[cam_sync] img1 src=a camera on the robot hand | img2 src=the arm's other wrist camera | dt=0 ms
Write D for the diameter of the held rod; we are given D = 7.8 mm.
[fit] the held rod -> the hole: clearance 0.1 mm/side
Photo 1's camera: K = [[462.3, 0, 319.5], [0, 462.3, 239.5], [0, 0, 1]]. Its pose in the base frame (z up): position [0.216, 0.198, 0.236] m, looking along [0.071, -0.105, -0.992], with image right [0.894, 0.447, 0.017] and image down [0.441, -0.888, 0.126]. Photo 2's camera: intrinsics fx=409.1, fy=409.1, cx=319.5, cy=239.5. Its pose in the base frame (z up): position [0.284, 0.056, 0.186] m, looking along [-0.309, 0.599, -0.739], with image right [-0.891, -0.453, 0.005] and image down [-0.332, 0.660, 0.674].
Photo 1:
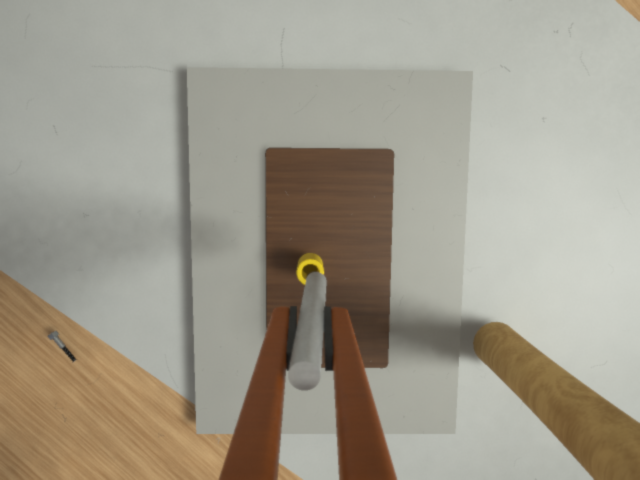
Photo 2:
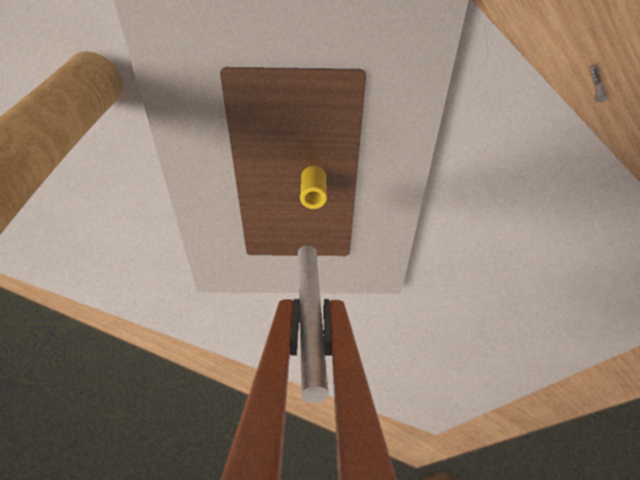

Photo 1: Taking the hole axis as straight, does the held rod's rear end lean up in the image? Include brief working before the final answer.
Tip at [316, 281]
50 mm back along its center line: [308, 343]
If it were straight, that would be at [317, 321]
The difference has a component of 22.3 px down in the image
At about 3.53 px/mm, that's 22.3 / 3.53 = 6.3 mm
Its rear end leans asin(6.3 / 50) = 7° that way, so its tip points up in the image
Answer: No

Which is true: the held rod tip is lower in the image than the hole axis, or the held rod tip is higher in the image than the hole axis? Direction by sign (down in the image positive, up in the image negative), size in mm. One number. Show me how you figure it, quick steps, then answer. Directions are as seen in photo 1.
Tip at [316, 281], hole at [310, 272]
Gap along the axis ≈ 33.5 mm
Pushed straight in, it lands at [315, 265]
Its miss has a component of 7.0 px up in the image
Scale that way ≈ 2.18 px/mm
Offset = 7.0 / 2.18 = 3.2 mm
Answer: -3.2

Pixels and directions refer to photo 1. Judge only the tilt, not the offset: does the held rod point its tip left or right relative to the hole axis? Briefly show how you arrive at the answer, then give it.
Tip at [316, 281]
50 mm back along its center line: [308, 343]
If it were straight, that would be at [317, 321]
The difference has a component of 9.5 px left
At about 3.65 px/mm, that's 9.5 / 3.65 = 2.6 mm
Its rear end leans asin(2.6 / 50) = 3° that way, so its tip points right
Answer: Right
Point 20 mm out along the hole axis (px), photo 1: [310, 282]
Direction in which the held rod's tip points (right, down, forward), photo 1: [0.04, -0.25, 0.97]
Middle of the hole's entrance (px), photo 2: [313, 198]
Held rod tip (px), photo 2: [307, 253]
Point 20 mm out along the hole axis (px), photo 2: [313, 226]
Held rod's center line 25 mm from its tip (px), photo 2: [309, 293]
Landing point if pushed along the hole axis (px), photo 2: [308, 204]

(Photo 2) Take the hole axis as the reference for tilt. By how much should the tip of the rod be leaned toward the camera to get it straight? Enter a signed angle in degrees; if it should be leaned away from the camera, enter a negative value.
7°

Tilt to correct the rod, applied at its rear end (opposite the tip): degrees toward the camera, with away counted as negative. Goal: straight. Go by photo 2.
-7°
